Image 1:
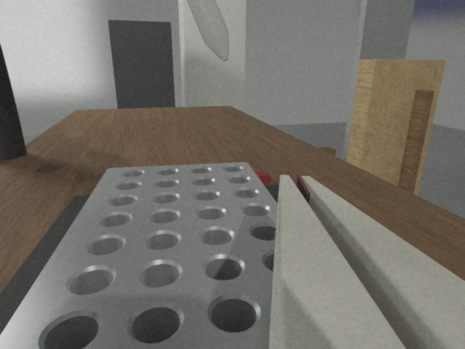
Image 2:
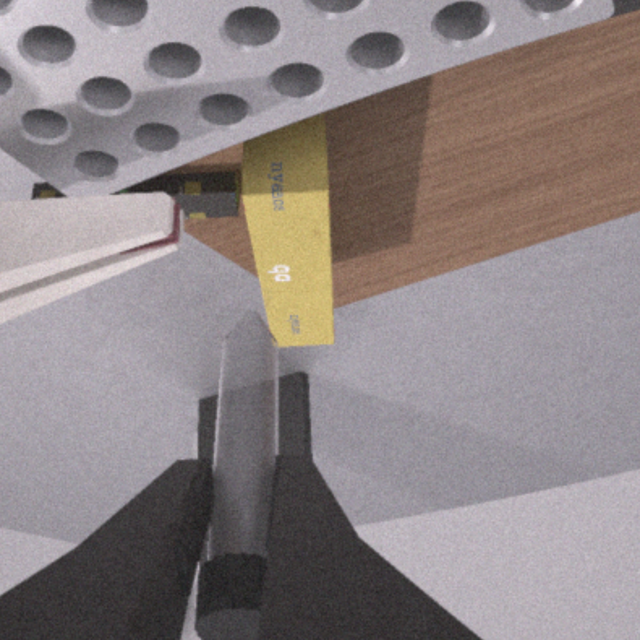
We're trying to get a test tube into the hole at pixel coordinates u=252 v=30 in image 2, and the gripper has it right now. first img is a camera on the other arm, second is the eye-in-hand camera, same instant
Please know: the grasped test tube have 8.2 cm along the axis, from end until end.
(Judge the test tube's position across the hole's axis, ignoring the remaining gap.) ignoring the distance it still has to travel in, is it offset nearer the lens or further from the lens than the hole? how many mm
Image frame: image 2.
further from the lens, 10 mm
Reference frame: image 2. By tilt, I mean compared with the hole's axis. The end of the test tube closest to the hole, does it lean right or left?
It leans right.
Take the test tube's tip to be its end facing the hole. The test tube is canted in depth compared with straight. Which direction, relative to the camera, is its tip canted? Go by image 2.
Away from the camera
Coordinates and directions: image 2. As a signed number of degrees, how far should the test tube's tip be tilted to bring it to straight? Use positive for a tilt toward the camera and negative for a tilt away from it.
+25°
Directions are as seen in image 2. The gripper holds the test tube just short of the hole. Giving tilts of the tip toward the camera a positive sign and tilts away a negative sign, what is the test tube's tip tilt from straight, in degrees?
-25°
